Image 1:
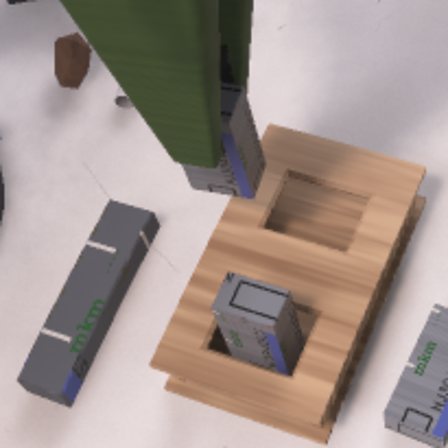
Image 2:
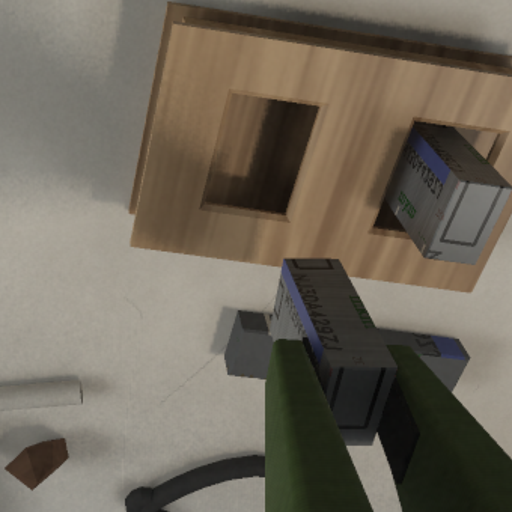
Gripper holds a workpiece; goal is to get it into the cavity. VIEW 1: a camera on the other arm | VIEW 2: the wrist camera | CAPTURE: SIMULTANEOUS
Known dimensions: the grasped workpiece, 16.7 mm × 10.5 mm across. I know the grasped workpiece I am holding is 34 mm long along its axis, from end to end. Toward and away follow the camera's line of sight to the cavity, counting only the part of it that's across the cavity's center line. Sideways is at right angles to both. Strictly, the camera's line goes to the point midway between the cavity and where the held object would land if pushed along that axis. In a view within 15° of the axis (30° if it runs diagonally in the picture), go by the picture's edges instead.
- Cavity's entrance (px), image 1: x=316, y=210
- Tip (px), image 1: x=229, y=177
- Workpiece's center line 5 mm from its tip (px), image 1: x=225, y=166
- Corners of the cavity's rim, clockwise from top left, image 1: x=288, y=172, x=369, y=196, x=345, y=250, x=262, y=226
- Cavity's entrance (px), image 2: x=261, y=159
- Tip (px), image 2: x=302, y=294
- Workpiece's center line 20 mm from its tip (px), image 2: x=329, y=356
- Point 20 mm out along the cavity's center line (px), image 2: x=278, y=201
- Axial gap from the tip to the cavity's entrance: 22 mm
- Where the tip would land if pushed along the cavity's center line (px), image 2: x=282, y=239
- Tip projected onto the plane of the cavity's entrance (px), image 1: x=243, y=222
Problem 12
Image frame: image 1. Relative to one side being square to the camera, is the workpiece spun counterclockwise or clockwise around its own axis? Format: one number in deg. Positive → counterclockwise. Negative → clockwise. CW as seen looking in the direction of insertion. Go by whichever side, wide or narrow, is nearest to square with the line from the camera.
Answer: -35
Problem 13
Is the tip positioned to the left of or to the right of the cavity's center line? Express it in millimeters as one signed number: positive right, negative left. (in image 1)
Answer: -20
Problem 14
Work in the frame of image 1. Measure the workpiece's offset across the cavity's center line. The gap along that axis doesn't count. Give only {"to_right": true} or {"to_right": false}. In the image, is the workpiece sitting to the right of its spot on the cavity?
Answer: {"to_right": false}
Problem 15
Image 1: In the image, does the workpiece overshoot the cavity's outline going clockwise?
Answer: No.
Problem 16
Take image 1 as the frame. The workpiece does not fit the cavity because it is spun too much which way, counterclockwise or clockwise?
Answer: counterclockwise
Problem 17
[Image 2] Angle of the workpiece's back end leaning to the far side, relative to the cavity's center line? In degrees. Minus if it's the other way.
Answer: 1
